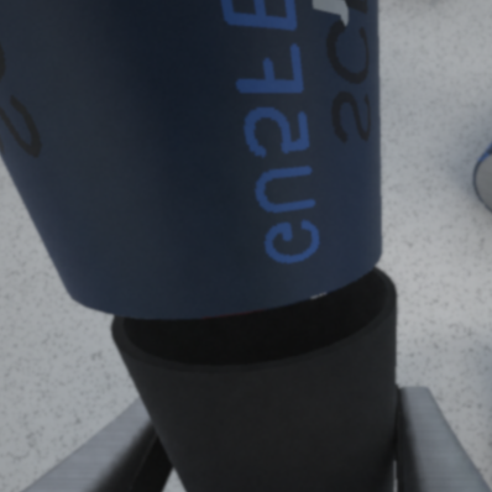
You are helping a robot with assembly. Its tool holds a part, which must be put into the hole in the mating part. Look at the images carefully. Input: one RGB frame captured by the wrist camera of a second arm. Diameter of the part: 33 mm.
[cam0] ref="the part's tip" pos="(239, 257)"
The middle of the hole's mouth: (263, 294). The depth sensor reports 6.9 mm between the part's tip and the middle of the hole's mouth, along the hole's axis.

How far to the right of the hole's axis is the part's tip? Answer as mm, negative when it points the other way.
-2
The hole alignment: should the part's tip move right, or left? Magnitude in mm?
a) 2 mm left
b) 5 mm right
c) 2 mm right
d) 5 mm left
c
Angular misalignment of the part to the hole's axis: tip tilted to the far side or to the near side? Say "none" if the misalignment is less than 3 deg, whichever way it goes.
none
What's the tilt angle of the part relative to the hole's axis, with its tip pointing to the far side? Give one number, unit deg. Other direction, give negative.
-2
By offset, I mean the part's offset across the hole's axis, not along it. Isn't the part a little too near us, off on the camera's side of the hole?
Yes
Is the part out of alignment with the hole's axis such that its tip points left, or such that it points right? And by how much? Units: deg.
0 deg
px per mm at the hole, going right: 7.6
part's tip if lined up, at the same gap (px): (253, 243)
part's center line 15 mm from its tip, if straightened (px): (203, 100)
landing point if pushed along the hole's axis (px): (251, 312)
